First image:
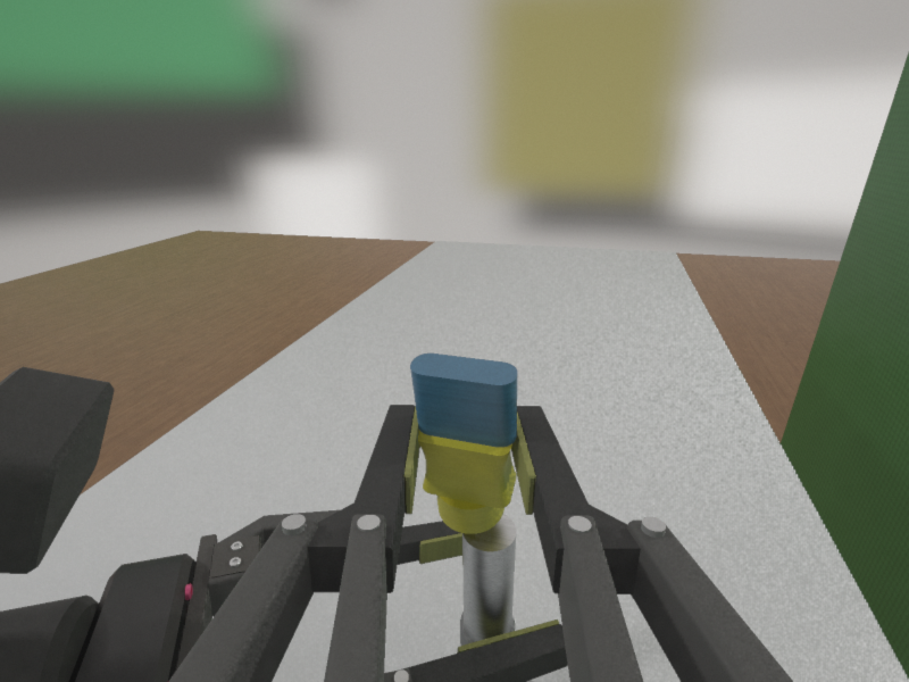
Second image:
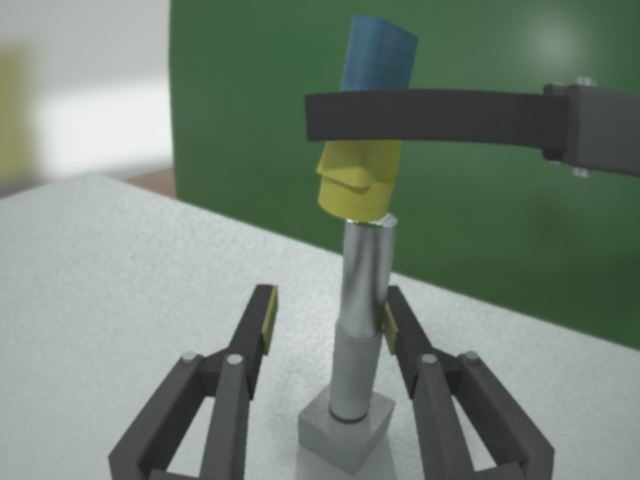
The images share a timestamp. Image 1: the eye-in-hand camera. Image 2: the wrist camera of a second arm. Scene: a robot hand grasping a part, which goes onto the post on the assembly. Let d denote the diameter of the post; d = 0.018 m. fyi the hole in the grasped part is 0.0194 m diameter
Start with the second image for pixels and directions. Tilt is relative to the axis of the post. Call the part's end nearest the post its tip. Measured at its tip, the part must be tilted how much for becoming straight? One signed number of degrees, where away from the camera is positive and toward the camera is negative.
-4°

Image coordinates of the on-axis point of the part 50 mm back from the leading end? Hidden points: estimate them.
(384,52)

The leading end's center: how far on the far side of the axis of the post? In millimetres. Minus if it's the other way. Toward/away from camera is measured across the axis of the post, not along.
-4.6

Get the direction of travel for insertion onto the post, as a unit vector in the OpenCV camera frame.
[-0.03, 0.91, 0.42]

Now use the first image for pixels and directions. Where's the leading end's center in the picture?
(471,504)

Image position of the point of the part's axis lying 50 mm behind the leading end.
(464,390)

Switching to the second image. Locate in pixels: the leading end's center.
(352,206)

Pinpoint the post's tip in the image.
(371,218)

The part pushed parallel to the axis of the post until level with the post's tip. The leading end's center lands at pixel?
(351,221)

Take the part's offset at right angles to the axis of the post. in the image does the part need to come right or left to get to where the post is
right

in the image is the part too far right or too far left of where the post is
too far left

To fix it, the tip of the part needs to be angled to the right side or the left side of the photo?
It needs to be angled to the right side.

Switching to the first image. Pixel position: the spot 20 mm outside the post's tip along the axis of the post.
(489,482)

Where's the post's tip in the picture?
(489,529)

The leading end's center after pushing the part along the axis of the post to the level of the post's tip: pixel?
(471,516)

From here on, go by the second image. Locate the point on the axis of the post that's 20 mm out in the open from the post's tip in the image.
(376,161)

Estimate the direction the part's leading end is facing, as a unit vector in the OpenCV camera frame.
[-0.16, 0.86, 0.49]
